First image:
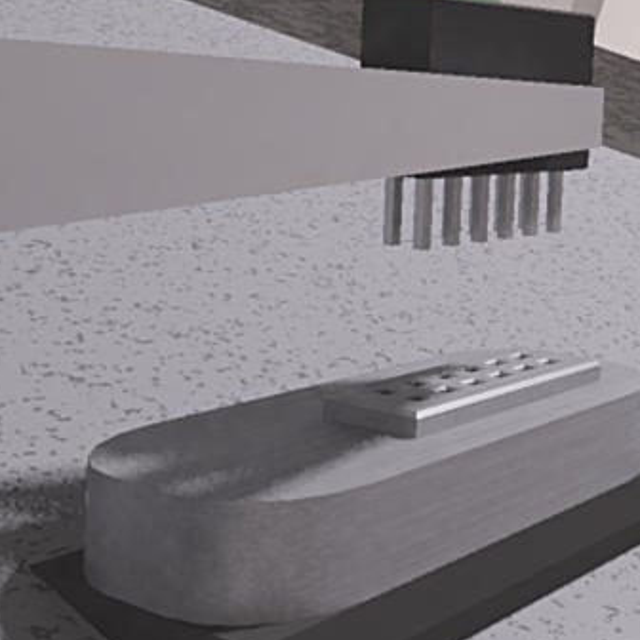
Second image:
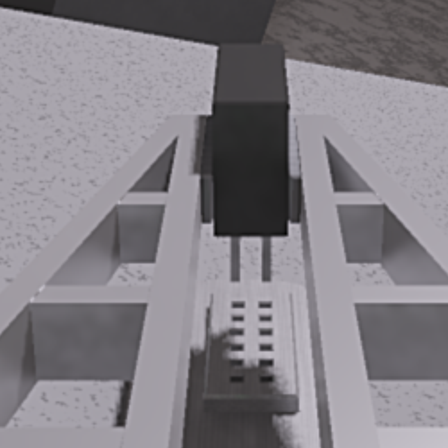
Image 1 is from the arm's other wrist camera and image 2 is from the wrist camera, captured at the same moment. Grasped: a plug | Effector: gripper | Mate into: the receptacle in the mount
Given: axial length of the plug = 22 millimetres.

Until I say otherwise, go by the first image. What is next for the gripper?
It's lined up and straight, so push it straight in.
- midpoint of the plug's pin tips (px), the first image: (477, 238)
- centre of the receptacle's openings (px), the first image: (472, 375)
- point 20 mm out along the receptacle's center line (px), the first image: (482, 160)
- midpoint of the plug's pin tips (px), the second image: (250, 245)
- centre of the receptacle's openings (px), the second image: (251, 339)
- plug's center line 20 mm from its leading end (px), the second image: (250, 84)
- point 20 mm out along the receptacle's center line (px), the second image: (251, 189)
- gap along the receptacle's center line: 13 mm
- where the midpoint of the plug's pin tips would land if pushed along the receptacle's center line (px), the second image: (250, 340)
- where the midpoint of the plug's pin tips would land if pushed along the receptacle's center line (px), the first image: (471, 375)
